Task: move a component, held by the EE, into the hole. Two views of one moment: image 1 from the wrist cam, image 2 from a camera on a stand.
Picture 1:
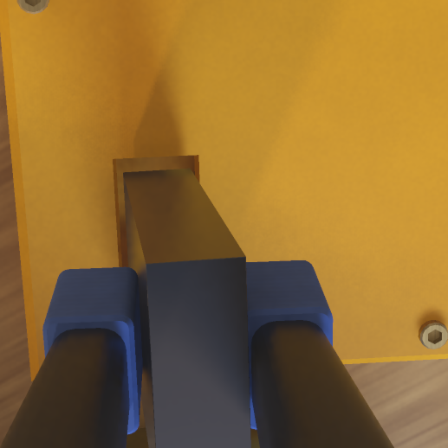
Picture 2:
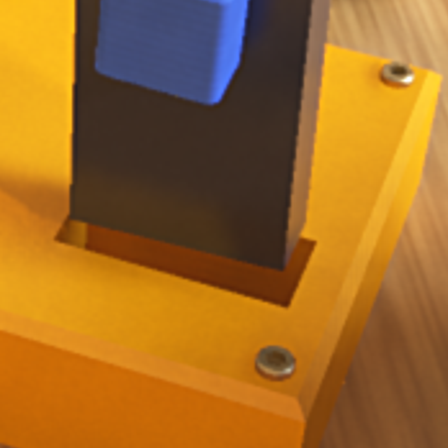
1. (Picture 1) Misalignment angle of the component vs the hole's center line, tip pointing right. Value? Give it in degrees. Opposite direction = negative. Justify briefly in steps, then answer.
Tip at [160, 257]
30 mm back along its center line: [181, 325]
If it were straight, that would be at [166, 337]
The difference has a component of 16.2 px right
At about 8.15 px/mm, that's 16.2 / 8.15 = 2.0 mm
Its rear end leans asin(2.0 / 30) = 4° that way, so its tip points left
Answer: -4
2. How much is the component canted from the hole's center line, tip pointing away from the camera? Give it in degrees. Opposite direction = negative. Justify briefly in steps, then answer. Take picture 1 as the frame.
If it were straight, the component would be seen about 19° from end-on
It's seen about 17° from end-on
Its rear end leans 19 - 17 = 2° closer to the camera, so its tip points farther from the camera
Answer: 2
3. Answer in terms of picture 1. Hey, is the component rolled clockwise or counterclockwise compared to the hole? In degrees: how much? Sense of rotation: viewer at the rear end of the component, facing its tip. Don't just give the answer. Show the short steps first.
Across its tip, its midline runs from [127, 260] to [193, 255]
Matched to the hole, that would run from [127, 260] to [193, 255]
So it's rolled about 0°
Answer: 0°
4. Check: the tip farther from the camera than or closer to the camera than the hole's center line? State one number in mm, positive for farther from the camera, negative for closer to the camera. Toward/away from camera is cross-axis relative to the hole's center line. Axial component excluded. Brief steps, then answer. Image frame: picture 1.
Picture 1: tip at [160, 257], hole at [160, 251]
Picture 2: tip at [187, 221], hole at [185, 240]
Let g be the gap along the axis, d the offset away from picture 1's camera, and s the offset to the right in picture 1
s ≈ 0.0 mm
In picture 1 it looks 1.0 mm out along the axis: 0.32 g + 0.95 d = 1.0
In picture 2 it looks 2.4 mm out along the axis: 0.74 g - 0.15 d + 0.66 s = 2.4
Solving: g = 3.2 mm, d = 0.0 mm
Answer: 0.0
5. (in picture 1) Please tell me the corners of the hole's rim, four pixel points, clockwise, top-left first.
[112, 158], [198, 154], [205, 338], [123, 343]
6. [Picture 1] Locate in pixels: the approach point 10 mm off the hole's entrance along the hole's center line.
[161, 273]
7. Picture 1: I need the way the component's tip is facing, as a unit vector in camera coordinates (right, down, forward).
[-0.11, -0.22, 0.97]
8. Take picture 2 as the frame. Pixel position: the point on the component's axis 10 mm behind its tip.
[192, 156]
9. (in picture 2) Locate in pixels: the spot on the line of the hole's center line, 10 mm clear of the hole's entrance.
[192, 180]
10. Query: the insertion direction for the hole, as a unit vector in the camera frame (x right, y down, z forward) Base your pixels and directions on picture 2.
[-0.05, 0.77, 0.64]
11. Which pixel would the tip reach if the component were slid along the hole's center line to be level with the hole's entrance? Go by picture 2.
[185, 240]
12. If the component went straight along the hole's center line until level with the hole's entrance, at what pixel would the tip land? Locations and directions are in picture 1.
[160, 251]
